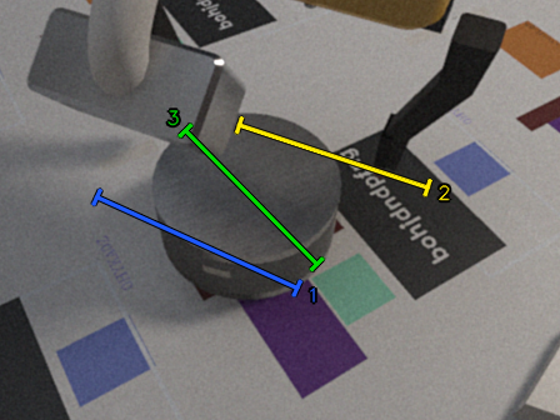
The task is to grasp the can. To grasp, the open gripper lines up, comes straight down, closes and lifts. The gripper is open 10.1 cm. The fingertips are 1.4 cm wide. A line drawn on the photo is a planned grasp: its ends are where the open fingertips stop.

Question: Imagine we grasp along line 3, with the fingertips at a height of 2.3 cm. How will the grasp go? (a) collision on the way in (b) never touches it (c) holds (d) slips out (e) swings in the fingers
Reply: c
